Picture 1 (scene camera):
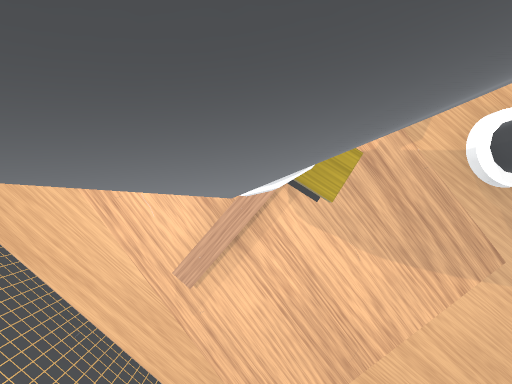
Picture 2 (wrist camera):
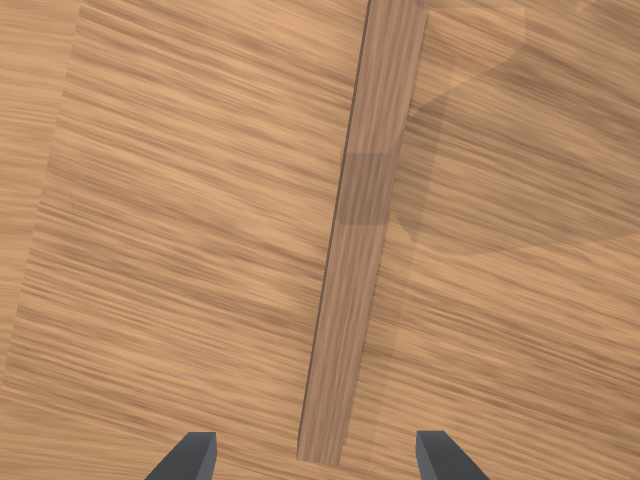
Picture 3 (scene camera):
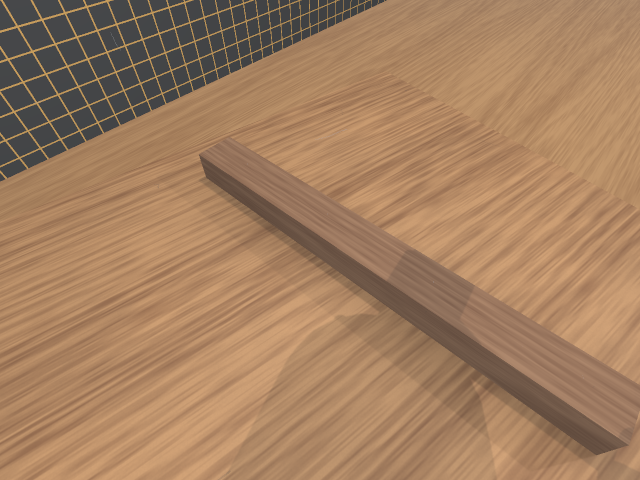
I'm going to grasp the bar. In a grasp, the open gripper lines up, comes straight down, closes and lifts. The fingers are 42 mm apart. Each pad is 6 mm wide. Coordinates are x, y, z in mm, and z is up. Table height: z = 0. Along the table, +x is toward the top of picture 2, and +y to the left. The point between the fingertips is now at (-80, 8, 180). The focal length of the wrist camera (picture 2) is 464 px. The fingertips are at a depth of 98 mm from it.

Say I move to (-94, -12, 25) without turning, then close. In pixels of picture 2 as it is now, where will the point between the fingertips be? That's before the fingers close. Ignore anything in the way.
(352, 264)

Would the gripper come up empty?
Yes
